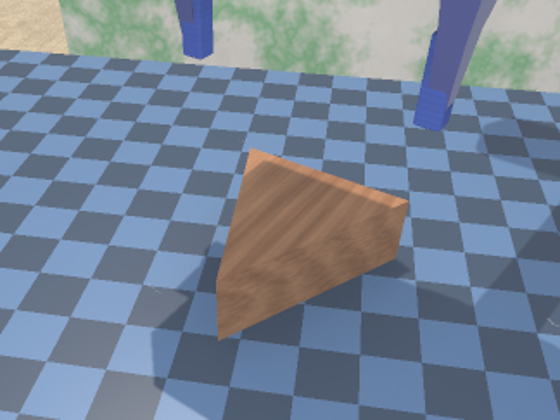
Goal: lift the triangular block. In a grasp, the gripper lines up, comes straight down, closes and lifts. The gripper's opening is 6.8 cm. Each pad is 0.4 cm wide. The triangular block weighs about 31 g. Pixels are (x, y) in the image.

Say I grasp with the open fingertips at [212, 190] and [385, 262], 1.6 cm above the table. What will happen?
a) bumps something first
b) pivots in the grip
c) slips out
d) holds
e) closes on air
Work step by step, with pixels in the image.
Way in: clear.
The fingers overlap it by 0.9 cm from their tips.
Width at the pads: 4.4 cm
Once gripped, the pads press on it about 25° from head-on.
Weight: about 31 g
Center of mass: [291, 233], 0.1 cm horizontally from the middle of where it's gripped
The pads can hold that.
Answer: d
